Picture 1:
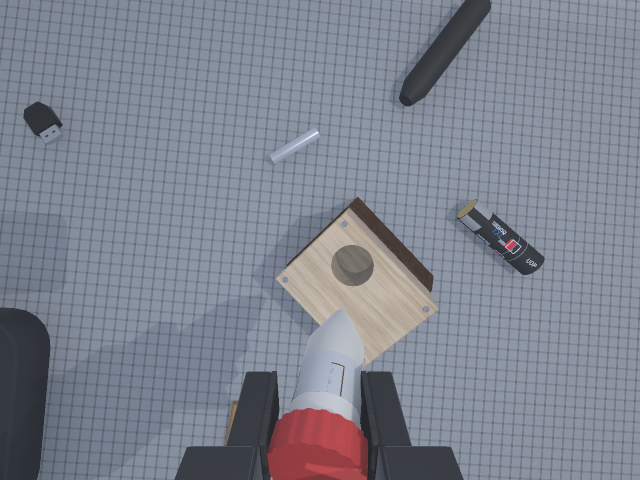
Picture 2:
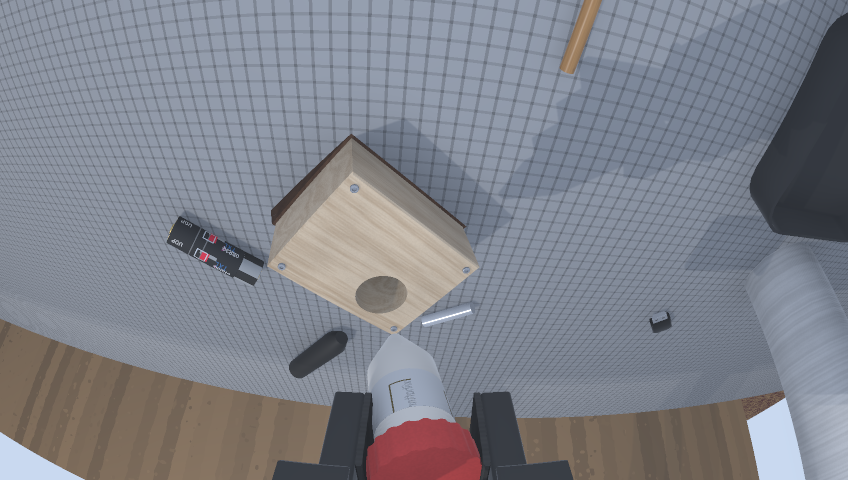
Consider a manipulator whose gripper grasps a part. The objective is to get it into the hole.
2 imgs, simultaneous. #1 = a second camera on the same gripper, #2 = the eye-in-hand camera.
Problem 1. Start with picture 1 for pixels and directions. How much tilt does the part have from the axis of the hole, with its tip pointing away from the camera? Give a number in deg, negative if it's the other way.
-17
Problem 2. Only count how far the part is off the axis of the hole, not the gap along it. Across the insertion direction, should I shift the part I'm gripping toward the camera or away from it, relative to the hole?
I should shift it toward the camera.
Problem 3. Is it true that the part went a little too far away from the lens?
Yes
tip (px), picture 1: (341, 314)
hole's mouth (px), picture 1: (352, 265)
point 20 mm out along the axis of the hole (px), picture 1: (350, 274)
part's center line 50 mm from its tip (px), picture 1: (327, 397)
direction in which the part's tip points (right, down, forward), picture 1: [0.17, -0.45, 0.88]
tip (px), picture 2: (394, 339)
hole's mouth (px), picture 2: (381, 295)
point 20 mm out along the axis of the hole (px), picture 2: (385, 323)
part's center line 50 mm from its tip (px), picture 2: (412, 419)
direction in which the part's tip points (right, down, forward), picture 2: [-0.17, -0.31, 0.94]
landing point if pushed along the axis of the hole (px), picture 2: (384, 273)
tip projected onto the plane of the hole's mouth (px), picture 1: (347, 288)
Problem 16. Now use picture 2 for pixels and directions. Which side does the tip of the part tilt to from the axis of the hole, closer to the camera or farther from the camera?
farther
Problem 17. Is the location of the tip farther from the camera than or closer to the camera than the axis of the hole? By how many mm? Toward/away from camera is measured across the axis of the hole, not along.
closer, 15 mm
